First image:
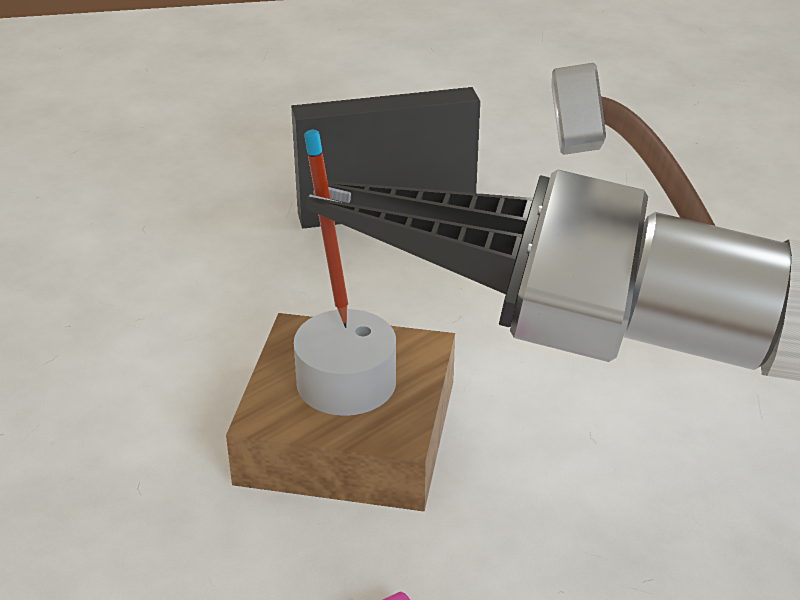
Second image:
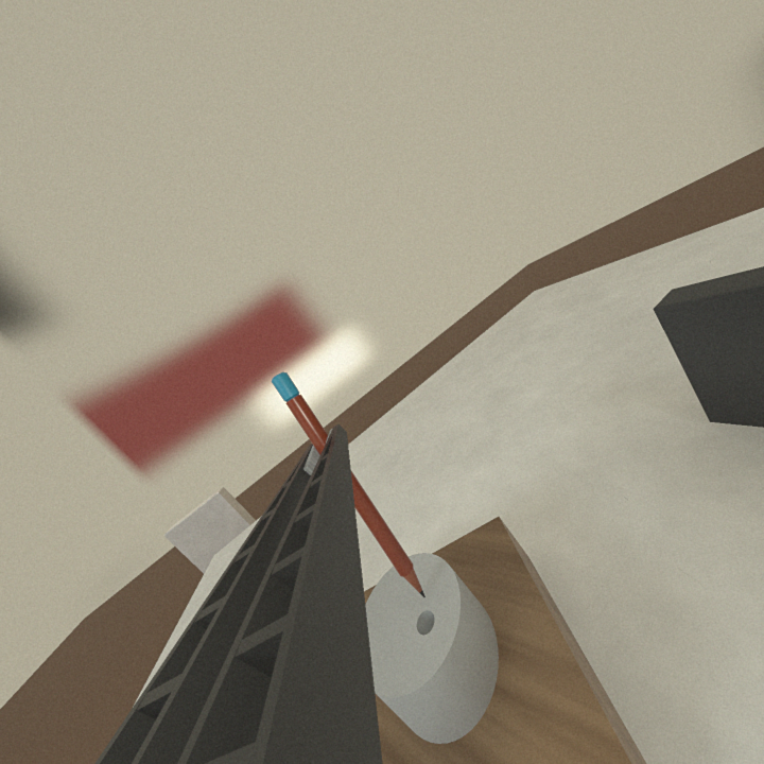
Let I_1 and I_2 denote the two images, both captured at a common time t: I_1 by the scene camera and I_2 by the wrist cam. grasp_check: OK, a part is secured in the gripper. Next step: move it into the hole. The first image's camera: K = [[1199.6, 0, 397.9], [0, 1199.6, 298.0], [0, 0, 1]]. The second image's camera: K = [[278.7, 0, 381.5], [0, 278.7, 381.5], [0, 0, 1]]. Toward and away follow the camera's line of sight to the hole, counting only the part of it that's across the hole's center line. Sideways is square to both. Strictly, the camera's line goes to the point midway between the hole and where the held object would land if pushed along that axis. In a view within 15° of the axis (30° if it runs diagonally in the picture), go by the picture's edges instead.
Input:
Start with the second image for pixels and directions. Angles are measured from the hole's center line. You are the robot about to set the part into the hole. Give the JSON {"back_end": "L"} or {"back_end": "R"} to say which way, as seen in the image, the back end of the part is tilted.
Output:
{"back_end": "R"}

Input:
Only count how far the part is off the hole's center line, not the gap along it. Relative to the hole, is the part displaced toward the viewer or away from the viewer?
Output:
Away from the viewer

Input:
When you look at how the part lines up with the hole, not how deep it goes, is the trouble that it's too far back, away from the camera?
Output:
Yes

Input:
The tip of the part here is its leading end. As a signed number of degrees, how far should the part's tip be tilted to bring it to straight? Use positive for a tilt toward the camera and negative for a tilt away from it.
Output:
-5°

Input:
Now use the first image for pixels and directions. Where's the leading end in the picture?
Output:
(345, 327)

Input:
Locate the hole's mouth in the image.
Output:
(363, 331)

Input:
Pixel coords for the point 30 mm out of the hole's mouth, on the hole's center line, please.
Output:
(362, 288)

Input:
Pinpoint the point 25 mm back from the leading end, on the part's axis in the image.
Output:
(339, 290)

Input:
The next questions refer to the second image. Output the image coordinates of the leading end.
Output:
(424, 597)

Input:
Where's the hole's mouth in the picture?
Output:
(425, 622)

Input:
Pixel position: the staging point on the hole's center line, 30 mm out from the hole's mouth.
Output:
(384, 575)

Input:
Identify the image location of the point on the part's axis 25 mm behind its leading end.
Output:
(395, 553)

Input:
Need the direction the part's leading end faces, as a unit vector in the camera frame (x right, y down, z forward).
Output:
[0.54, 0.84, 0.05]

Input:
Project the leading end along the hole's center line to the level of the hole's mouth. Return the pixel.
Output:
(424, 597)

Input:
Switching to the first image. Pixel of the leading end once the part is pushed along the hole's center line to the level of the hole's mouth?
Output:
(345, 328)

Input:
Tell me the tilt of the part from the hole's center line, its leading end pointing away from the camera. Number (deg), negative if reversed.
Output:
-5

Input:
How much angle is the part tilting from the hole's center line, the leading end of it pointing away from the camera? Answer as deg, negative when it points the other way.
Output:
-5
